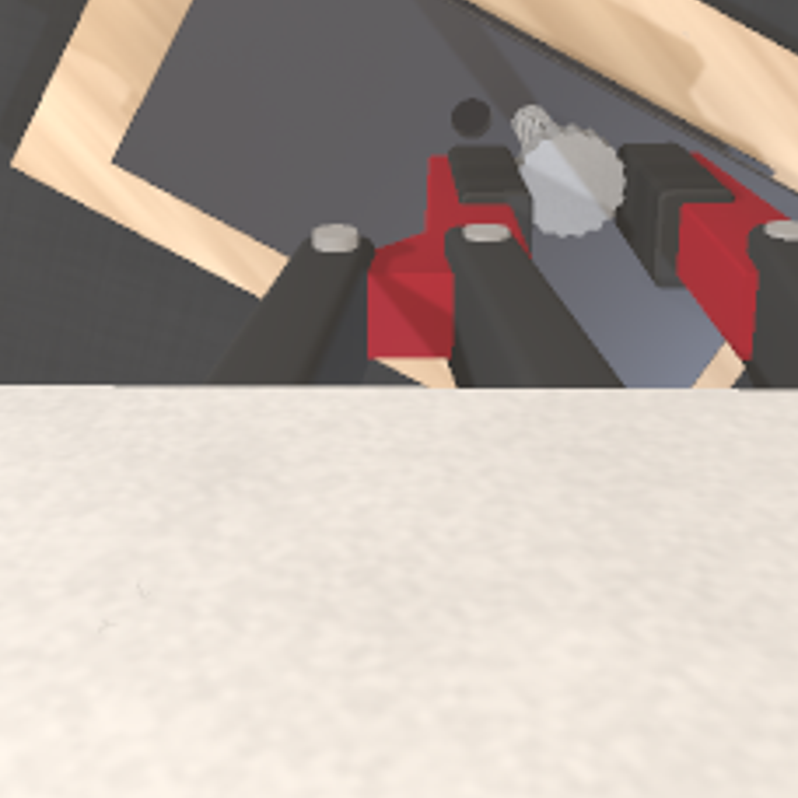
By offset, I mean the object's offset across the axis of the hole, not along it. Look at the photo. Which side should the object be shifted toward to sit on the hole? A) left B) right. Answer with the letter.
A
